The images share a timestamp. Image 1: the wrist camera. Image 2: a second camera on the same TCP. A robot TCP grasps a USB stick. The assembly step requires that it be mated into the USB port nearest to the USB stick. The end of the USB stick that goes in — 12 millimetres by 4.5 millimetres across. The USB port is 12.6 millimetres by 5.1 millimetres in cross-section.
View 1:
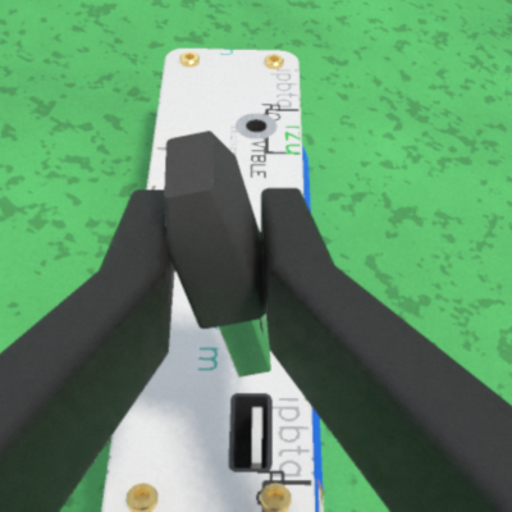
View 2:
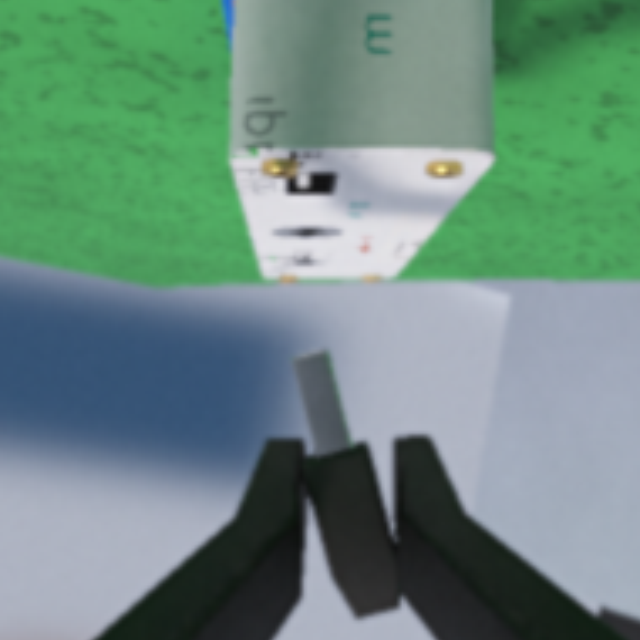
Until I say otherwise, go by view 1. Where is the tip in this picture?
[253, 339]

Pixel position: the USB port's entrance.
[250, 431]

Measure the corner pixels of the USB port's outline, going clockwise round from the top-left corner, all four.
[234, 396], [268, 396], [268, 468], [232, 468]

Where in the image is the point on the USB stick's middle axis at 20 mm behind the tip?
[215, 236]

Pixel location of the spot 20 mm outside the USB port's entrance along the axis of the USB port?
[252, 344]

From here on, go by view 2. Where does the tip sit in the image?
[310, 355]

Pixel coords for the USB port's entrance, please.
[310, 184]

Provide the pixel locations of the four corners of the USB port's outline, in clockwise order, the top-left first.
[289, 173], [333, 173], [329, 194], [290, 194]

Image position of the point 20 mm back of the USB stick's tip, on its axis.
[352, 514]

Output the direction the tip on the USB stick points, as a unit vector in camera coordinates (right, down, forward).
[-0.25, -0.97, -0.08]

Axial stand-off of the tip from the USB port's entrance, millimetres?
21.1 mm

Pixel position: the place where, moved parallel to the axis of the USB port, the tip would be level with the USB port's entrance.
[310, 184]

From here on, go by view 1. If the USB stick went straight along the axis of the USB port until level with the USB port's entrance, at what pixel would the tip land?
[251, 431]

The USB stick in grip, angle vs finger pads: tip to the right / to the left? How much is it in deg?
14° right

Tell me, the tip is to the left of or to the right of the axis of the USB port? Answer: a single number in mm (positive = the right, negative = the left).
0.1

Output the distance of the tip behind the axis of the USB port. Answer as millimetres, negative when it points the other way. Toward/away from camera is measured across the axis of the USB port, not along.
0.0

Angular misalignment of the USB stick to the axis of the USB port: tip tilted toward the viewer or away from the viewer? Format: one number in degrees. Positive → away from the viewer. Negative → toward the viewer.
1
